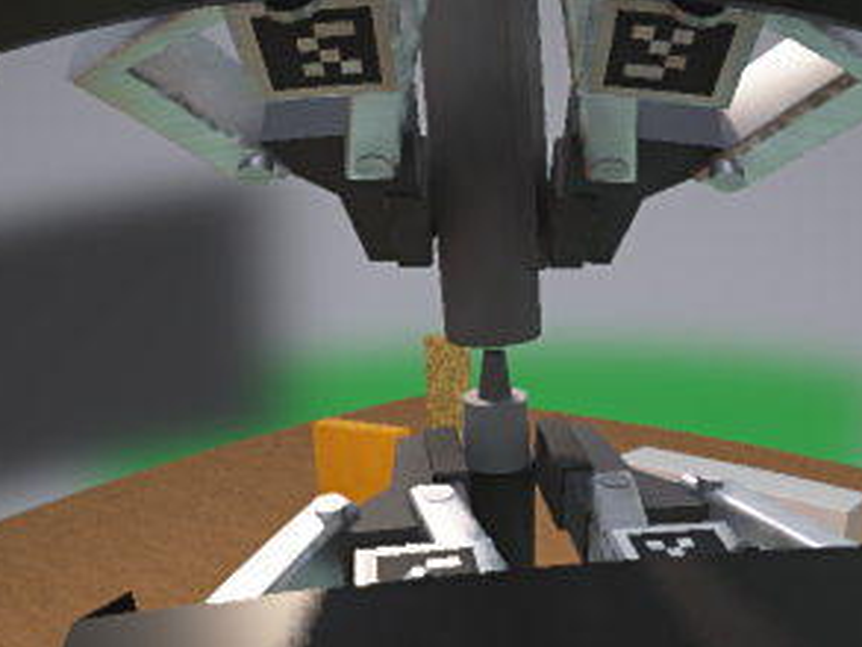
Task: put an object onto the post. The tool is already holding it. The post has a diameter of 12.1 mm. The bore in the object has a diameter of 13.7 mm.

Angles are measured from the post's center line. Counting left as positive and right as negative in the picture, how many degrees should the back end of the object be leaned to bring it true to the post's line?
-2°
